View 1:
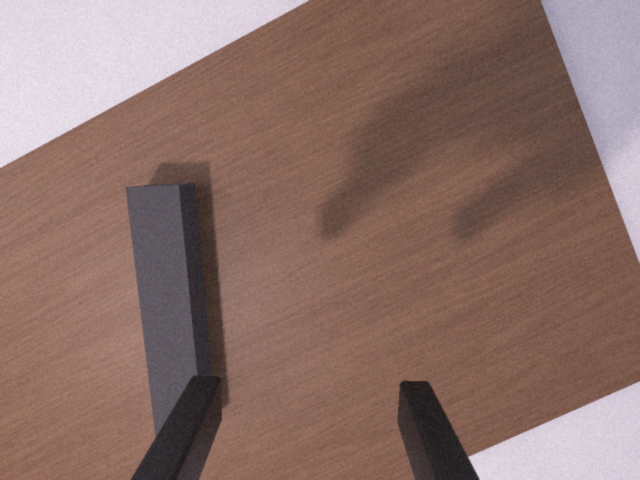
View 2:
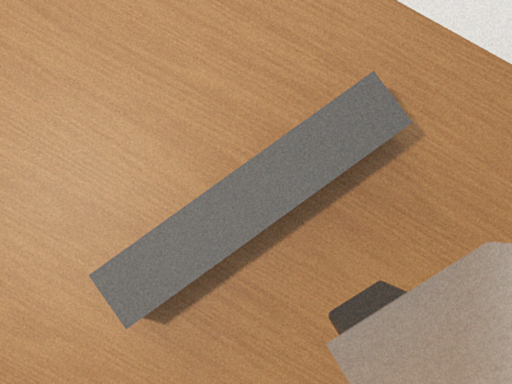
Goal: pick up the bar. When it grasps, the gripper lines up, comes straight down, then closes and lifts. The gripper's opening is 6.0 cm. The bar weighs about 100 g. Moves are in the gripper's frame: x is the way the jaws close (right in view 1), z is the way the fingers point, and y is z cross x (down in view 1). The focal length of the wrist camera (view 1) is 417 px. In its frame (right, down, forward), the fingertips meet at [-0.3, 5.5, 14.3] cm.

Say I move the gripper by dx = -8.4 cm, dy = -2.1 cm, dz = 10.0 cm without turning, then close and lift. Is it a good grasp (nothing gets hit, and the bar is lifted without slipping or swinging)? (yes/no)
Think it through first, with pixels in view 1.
Open fingertips: [113, 262] and [219, 265]
Their height above the table: 1.3 cm
Way in: clear.
The fingers overlap it by 1.6 cm from their tips.
Width at the pads: 2.8 cm
Once gripped, the pads press on it about 5° from head-on.
Weight: about 100 g
Center of mass: [175, 313], 2.9 cm horizontally from the middle of where it's gripped
The pads can hold that.
Answer: yes

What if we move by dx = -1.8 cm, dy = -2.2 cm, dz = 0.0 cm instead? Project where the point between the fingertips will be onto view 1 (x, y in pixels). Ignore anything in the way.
[258, 337]

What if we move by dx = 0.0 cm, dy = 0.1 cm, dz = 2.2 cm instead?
[311, 371]

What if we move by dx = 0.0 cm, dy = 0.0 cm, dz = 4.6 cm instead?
[312, 343]

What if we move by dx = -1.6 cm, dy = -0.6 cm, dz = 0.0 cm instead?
[263, 381]
